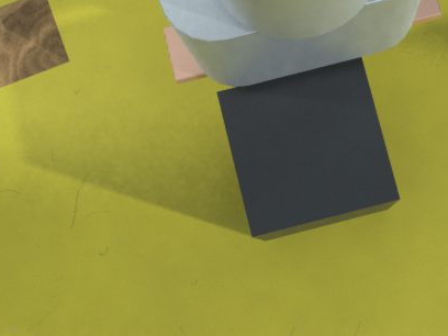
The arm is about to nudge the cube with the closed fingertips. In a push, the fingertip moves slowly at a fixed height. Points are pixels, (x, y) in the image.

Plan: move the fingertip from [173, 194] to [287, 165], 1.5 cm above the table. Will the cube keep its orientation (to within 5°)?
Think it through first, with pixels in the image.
In the image, it goes mostly right.
The center of mass is at [309, 155]. Projected to the push's height, it's at [310, 160].
The push's line passes through the center of mass.
Pushing right, through the center of mass, slides it with almost no turn.
Answer: Yes
